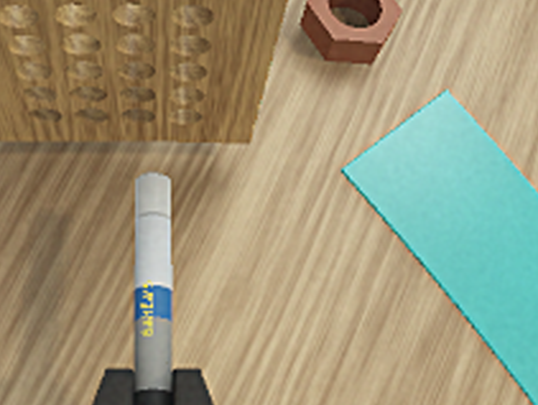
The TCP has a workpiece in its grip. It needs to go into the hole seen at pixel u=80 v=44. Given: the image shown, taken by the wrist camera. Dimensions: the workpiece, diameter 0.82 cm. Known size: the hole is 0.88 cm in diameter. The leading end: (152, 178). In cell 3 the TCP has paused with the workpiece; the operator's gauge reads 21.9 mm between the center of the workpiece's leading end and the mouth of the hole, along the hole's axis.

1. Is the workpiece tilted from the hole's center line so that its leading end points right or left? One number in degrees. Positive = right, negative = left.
-1

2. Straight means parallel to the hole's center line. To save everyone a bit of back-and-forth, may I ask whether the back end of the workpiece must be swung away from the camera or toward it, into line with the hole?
Away

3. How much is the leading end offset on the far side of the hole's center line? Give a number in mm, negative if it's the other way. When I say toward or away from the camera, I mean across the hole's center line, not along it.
23

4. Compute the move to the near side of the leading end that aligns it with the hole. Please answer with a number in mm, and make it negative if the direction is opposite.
23
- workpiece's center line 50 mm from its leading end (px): (152, 386)
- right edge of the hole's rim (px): (100, 45)
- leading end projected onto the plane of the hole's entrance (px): (154, 95)
